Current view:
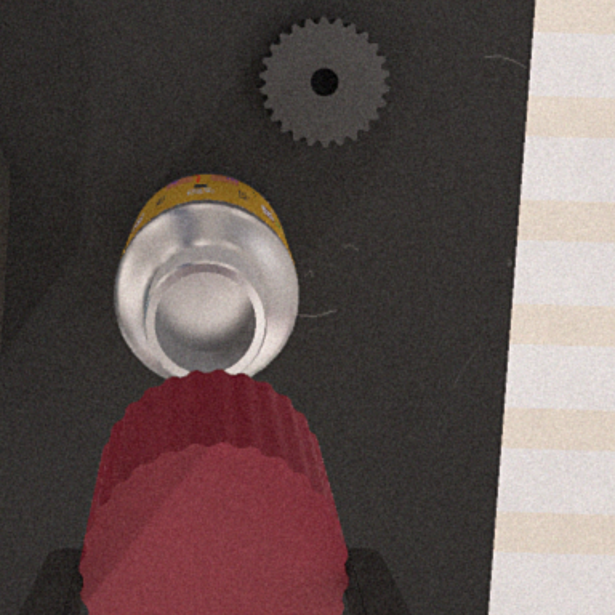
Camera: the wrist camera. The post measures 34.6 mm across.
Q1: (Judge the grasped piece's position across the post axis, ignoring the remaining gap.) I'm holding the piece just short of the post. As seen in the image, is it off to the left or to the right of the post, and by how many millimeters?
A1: To the right, 2 mm
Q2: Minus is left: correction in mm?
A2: -2 mm
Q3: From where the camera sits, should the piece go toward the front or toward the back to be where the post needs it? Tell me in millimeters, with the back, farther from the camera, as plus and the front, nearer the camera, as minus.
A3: -1 mm
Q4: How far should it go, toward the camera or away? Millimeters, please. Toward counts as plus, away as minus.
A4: +1 mm
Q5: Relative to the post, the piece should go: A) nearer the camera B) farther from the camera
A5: A
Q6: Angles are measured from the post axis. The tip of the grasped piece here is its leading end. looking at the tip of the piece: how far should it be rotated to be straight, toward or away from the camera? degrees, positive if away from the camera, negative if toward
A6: +2°
